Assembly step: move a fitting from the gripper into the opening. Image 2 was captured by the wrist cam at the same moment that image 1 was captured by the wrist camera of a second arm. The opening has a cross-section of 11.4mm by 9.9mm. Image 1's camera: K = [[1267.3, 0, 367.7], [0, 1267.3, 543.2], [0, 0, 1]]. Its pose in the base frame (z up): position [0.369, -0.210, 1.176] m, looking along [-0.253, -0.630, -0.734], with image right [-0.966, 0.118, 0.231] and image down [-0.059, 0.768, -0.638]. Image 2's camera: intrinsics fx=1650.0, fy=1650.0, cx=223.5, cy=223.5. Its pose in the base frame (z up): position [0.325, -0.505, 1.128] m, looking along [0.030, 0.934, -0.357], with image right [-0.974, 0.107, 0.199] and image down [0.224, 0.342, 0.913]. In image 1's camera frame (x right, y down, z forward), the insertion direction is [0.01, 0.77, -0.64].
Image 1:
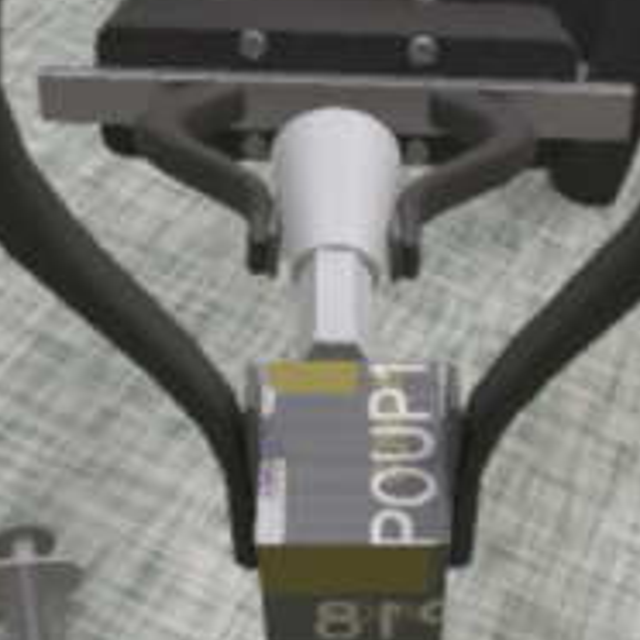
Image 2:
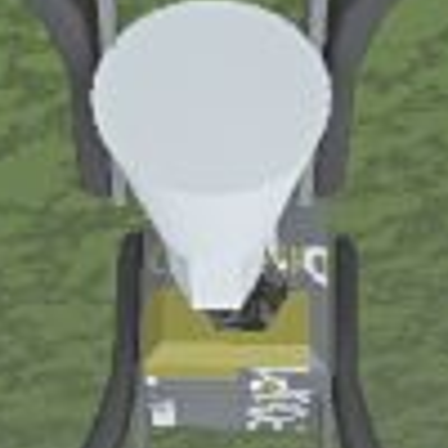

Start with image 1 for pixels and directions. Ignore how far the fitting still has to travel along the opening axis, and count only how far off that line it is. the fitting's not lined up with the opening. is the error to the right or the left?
to the left
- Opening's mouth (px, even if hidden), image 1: [356, 400]
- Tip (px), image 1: [334, 366]
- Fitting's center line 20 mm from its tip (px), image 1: [335, 269]
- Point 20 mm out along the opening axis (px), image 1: [356, 300]
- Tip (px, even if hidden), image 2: [216, 271]
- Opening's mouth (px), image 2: [241, 289]
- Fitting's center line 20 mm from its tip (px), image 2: [214, 207]
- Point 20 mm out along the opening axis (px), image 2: [243, 227]
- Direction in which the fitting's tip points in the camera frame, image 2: [0.00, 0.35, 0.94]
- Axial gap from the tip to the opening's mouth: 6.4 mm
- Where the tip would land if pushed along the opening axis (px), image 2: [216, 289]
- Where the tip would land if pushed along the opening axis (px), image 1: [334, 399]

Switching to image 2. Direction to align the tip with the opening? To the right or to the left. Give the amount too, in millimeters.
2.8 mm right
